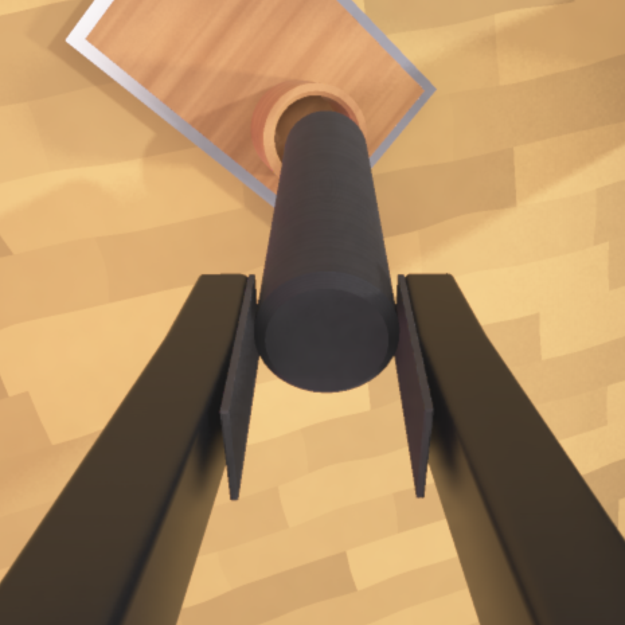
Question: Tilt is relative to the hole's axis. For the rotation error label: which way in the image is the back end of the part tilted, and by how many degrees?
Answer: Left, 13°

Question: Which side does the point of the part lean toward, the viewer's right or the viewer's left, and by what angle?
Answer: The viewer's right, 13°

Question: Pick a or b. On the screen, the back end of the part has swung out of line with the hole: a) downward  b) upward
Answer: a

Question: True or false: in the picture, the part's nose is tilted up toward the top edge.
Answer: True

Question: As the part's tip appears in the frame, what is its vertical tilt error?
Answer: Tip tilted up

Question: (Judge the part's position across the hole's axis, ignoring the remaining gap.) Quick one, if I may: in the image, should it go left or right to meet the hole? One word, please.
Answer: right

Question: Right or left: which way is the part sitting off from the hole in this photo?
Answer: left

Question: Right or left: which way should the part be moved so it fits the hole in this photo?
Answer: right
